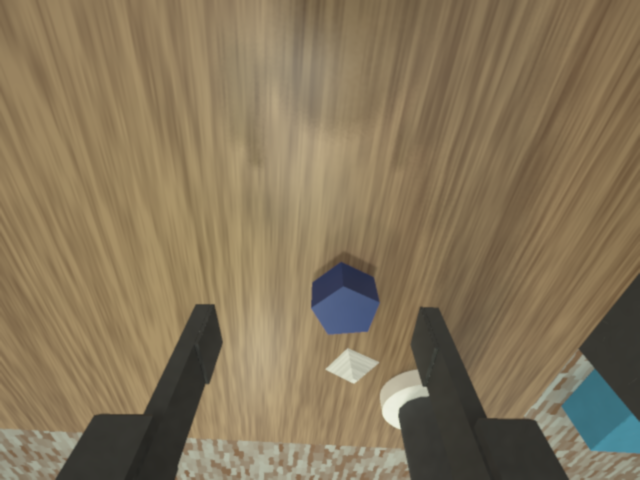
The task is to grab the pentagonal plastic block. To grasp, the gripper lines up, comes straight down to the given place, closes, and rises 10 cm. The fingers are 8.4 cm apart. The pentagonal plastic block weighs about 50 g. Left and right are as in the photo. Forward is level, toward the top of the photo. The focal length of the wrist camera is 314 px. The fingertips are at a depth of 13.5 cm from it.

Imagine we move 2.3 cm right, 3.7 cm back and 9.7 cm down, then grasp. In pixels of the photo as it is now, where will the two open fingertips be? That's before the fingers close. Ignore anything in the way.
[293, 260] and [405, 262]

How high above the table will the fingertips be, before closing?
1.4 cm

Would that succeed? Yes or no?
No
